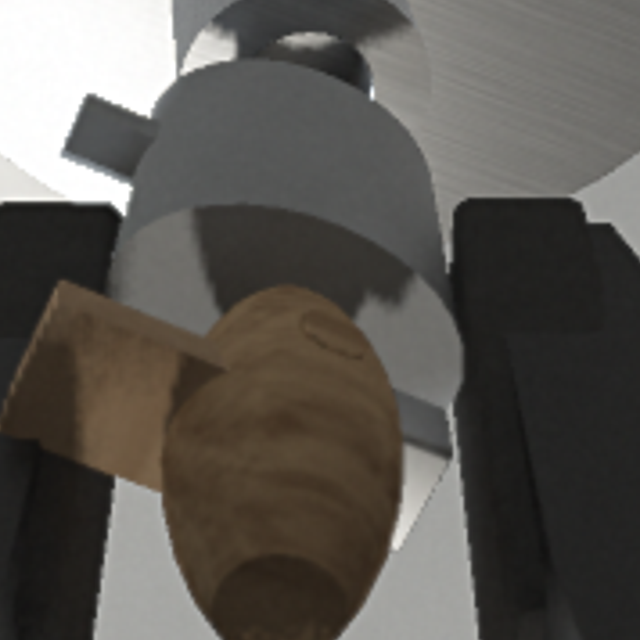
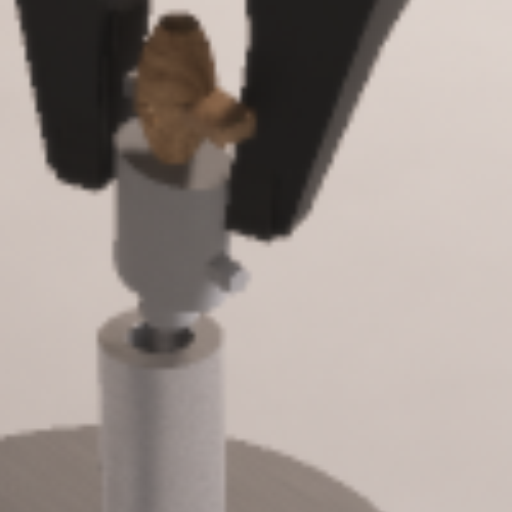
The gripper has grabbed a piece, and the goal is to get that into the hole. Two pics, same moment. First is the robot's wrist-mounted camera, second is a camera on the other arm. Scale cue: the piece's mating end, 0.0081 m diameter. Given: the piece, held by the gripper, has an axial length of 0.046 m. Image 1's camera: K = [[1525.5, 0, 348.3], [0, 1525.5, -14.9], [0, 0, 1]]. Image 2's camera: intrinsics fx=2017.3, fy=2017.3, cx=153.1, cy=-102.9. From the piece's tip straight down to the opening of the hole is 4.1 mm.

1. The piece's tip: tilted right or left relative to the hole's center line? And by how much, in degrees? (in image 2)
2° left
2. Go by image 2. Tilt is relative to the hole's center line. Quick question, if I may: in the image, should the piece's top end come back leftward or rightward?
It should come back 2° leftward.
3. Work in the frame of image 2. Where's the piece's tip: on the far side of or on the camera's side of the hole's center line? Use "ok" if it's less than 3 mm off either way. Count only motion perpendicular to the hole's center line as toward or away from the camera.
ok
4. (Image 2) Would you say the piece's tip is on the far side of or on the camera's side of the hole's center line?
Camera's side
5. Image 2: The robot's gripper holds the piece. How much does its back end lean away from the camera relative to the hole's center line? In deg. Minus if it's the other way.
-11
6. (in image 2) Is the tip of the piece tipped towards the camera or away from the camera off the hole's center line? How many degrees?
11° away
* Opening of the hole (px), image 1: (306, 92)
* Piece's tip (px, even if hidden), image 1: (292, 123)
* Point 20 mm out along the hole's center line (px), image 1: (346, 272)
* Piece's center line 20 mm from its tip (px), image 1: (288, 271)
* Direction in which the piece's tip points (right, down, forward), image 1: [-0.03, -0.31, 0.95]
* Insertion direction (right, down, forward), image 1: [-0.14, -0.45, 0.88]
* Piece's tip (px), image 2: (169, 311)
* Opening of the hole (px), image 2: (160, 336)
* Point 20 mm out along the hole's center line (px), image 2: (158, 202)
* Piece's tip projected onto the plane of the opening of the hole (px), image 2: (169, 338)
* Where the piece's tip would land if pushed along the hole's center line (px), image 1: (285, 92)
